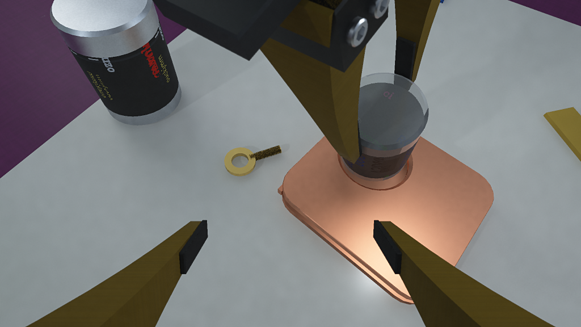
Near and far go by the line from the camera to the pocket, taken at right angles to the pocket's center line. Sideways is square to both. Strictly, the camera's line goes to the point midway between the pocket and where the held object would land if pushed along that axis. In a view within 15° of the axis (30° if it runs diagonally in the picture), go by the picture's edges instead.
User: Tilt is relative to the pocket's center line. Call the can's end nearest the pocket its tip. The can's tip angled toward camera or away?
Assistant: away

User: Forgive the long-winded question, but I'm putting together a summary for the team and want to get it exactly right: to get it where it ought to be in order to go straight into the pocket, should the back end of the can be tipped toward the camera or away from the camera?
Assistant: Away

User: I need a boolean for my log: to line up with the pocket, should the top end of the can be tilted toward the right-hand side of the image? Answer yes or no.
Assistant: yes

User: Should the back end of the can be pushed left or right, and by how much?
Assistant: Right, 4°

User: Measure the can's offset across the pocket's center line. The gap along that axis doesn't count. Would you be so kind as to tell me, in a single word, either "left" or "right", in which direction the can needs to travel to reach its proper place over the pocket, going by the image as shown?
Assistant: right
